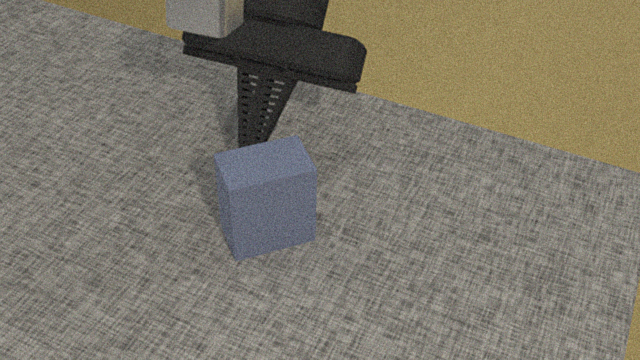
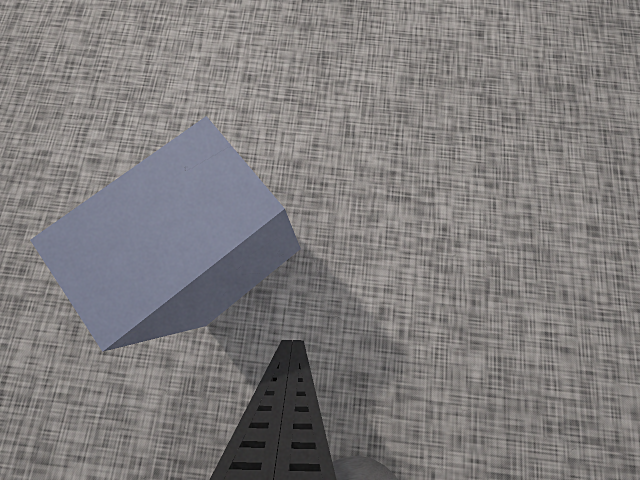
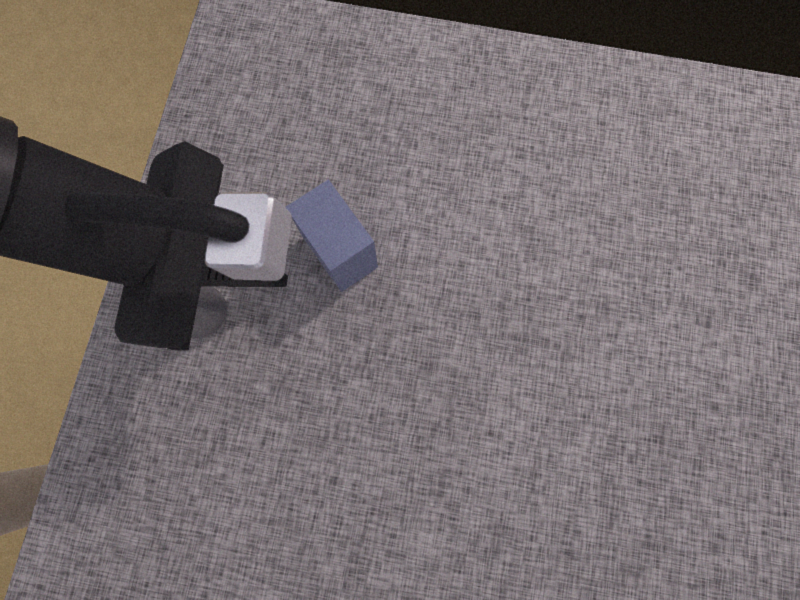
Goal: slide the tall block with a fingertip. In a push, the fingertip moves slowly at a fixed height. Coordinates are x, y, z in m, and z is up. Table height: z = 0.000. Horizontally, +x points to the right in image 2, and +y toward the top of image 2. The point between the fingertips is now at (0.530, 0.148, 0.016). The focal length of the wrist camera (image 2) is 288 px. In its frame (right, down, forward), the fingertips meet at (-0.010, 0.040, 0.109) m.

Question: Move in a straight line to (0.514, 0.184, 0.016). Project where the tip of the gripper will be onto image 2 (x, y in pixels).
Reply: (254, 251)

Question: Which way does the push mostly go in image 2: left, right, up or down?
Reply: up

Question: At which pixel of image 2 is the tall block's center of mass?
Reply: (206, 245)

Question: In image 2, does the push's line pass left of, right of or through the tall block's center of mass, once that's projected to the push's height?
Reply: Right of it

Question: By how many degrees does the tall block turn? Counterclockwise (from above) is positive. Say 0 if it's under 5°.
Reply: 19
